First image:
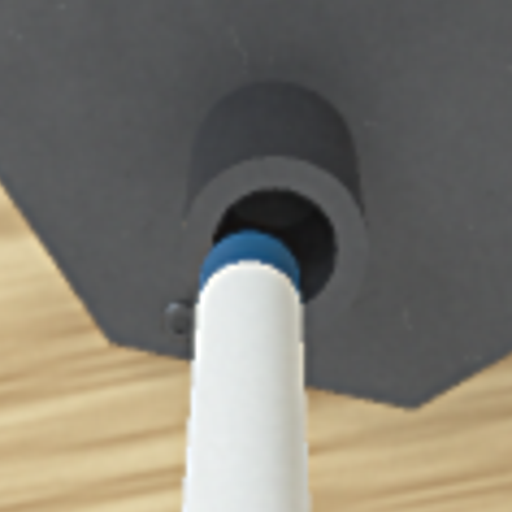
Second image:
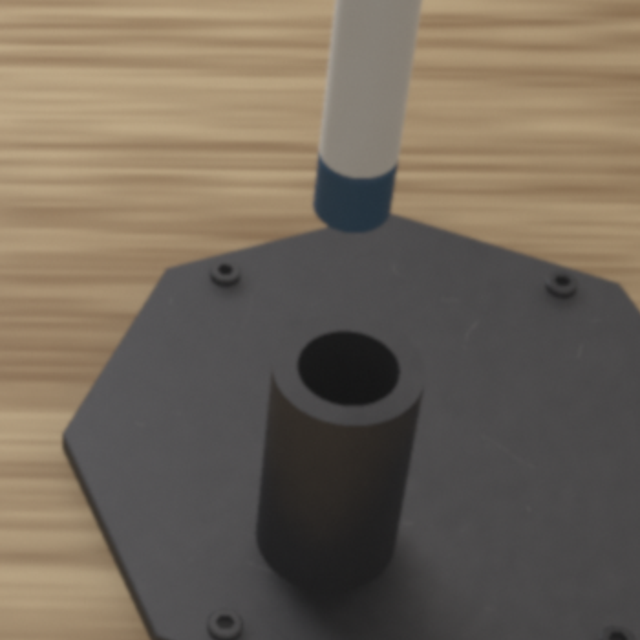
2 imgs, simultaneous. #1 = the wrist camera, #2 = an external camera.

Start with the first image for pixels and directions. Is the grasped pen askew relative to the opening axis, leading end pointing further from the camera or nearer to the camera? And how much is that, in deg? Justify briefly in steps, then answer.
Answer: Leading end at [250, 278]
50 mm back along its center line: [247, 472]
If it were straight, that would be at [246, 462]
The difference has a component of 10.0 px further from the camera
At about 11.65 px/mm, that's 10.0 / 11.65 = 0.9 mm
Its rear end leans asin(0.9 / 50) = 1° that way, so its leading end points nearer to the camera
So: Nearer, 1°
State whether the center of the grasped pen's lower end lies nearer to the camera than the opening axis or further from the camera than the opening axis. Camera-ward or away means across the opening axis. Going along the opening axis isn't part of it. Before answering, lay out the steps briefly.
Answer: The first image: leading end at [250, 278], opening at [274, 250]
The second image: leading end at [351, 211], opening at [348, 368]
Let g be the gap along the axis, d the offset away from the first image's camera, and s the offset to the right in the first image
s ≈ -2.5 mm
In the first image it looks 2.7 mm out along the axis: 0.28 g + 0.96 d + 0.02 s = 2.7
In the second image it looks 19.8 mm out along the axis: 0.68 g - 0.73 d - 0.02 s = 19.8
Solving: g = 24.5 mm, d = -4.3 mm
So: Nearer
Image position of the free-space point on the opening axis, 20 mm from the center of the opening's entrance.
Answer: [275, 306]
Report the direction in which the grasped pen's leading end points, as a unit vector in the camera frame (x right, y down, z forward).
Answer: [0.00, -0.49, 0.87]
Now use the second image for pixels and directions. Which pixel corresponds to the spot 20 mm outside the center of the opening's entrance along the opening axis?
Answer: [363, 261]
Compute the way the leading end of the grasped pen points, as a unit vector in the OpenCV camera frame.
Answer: [0.02, 0.67, 0.74]
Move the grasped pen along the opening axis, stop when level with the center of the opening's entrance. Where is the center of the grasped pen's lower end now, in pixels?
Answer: [334, 342]
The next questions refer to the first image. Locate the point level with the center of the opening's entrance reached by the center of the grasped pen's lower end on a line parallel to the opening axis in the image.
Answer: [251, 211]
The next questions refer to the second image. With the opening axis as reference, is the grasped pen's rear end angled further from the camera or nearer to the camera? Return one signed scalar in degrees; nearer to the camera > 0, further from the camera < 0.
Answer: 1
